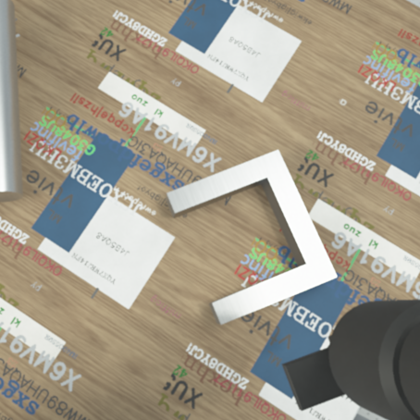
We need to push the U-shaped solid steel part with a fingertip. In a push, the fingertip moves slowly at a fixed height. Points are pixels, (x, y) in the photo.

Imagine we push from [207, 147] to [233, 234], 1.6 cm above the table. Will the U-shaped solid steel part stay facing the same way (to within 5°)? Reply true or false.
false

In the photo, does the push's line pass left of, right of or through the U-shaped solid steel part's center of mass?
Left of it

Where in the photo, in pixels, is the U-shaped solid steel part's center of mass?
[260, 231]

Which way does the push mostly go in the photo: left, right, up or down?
down
